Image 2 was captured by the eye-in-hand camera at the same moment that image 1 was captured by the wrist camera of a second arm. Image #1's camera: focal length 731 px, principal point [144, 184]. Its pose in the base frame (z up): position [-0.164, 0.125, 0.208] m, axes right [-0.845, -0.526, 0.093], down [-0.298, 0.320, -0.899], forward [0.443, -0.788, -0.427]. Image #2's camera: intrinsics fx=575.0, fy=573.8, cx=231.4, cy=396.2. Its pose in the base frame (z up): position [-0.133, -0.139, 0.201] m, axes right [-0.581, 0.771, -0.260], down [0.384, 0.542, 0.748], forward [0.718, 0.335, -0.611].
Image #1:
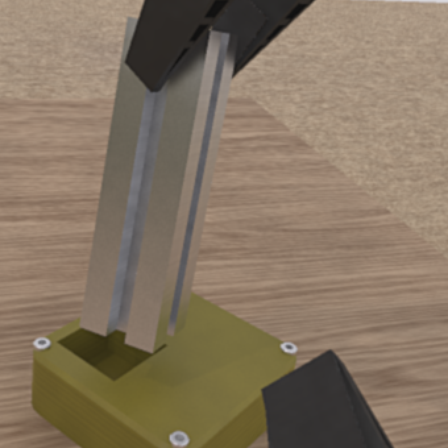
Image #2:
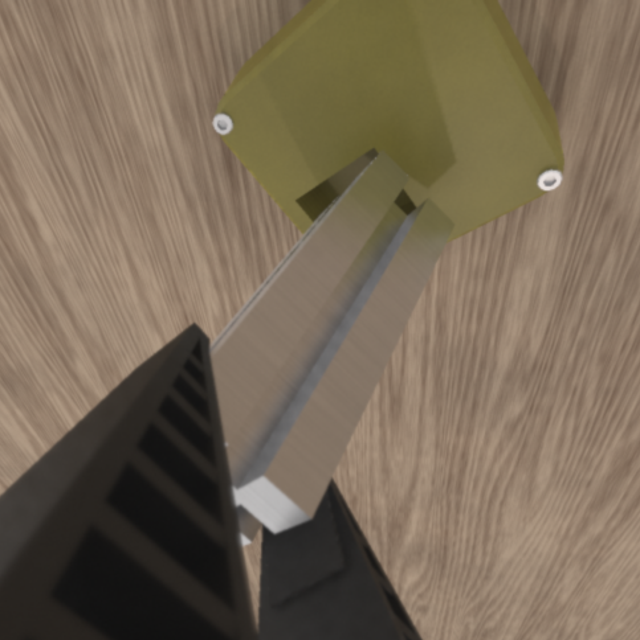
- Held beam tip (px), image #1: [133, 327]
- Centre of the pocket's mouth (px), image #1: [112, 343]
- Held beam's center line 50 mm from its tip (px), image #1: [155, 200]
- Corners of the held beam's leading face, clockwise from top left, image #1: [79, 326], [116, 304], [184, 327], [152, 353]
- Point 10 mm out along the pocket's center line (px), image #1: [114, 322]
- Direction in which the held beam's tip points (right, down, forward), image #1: [-0.16, 0.96, 0.21]
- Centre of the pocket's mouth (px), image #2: [360, 211]
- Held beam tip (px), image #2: [382, 220]
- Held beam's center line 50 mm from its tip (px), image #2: [324, 306]
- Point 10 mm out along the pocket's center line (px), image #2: [356, 228]
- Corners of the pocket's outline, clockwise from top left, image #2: [295, 200], [374, 147], [427, 222], [348, 264]
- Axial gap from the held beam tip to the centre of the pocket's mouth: 13.9 mm
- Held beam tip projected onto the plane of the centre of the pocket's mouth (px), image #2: [387, 196]
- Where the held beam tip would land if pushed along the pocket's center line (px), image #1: [130, 356]

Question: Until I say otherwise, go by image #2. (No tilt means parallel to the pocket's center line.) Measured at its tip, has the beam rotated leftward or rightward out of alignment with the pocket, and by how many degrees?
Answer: Rightward, 12°

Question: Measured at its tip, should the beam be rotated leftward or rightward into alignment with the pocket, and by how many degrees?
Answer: Leftward, 12°

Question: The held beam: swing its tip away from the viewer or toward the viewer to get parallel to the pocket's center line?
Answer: Toward

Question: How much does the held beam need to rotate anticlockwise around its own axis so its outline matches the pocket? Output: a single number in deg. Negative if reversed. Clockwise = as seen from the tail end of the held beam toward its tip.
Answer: -14

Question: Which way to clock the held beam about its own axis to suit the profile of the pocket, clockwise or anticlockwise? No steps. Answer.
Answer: Clockwise

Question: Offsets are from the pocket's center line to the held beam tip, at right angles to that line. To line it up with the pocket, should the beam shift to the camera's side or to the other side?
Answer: the other side

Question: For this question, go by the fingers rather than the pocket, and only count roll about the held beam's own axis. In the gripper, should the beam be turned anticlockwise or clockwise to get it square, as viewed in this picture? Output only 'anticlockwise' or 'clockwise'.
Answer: clockwise

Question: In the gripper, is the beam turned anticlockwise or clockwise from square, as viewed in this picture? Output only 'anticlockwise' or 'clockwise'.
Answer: anticlockwise

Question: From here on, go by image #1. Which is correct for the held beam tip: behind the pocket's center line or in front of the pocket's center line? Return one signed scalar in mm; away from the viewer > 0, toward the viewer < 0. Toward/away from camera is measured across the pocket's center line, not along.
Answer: -6.7
